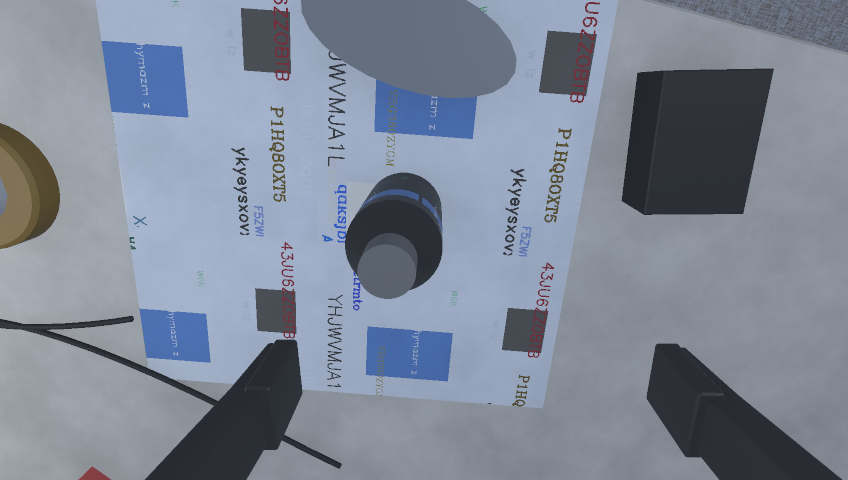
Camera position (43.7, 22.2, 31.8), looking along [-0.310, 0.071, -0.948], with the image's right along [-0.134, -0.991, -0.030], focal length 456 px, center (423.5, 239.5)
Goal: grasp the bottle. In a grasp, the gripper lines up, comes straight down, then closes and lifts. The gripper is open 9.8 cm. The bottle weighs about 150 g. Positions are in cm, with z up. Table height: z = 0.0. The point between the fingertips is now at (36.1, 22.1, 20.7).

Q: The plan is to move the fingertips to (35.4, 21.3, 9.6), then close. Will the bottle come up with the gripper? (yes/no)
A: no

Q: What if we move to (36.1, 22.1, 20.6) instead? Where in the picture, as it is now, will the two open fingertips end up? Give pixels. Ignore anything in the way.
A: (301, 364) and (647, 368)

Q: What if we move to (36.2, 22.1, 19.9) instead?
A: (307, 347) and (638, 351)
